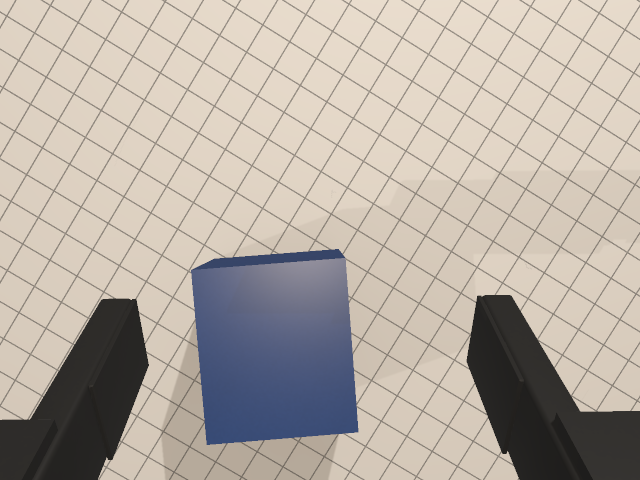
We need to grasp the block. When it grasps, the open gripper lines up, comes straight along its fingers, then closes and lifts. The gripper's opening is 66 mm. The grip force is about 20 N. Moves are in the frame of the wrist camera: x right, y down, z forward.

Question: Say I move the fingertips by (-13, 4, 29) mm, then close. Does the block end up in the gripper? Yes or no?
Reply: Yes

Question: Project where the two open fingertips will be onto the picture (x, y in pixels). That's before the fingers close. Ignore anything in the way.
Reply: (128, 327) and (387, 324)

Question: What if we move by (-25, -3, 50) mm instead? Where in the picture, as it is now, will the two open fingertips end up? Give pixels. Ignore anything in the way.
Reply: (114, 294) and (339, 292)
